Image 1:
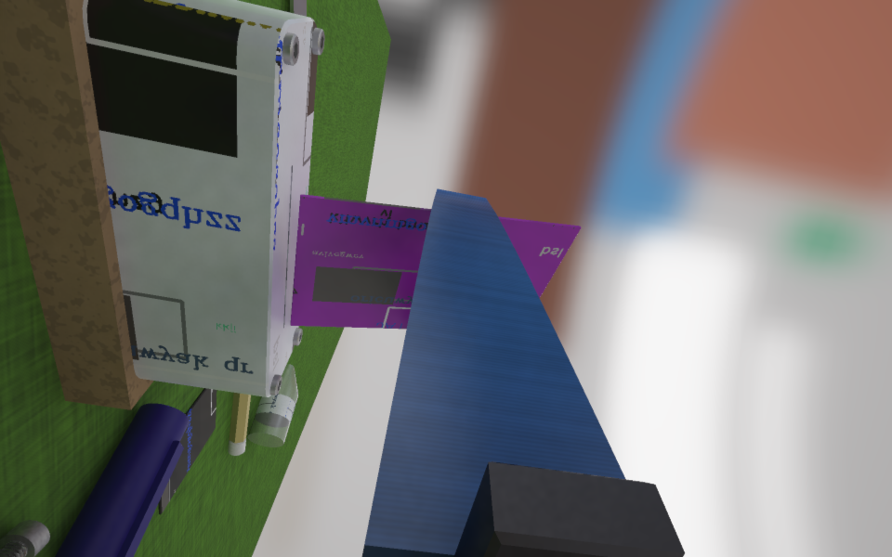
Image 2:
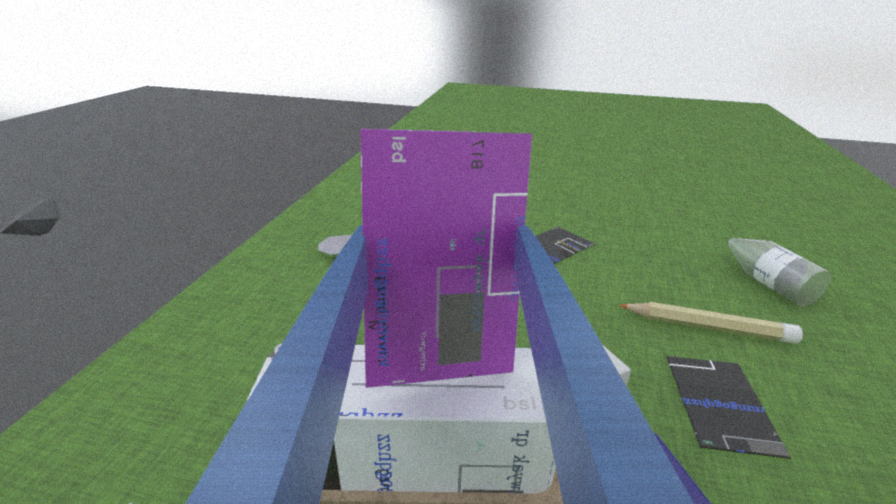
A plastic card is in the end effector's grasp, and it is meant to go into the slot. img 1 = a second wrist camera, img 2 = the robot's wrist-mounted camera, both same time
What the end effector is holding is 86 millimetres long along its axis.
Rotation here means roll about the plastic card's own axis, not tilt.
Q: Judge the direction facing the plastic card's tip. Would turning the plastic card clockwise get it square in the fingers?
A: no
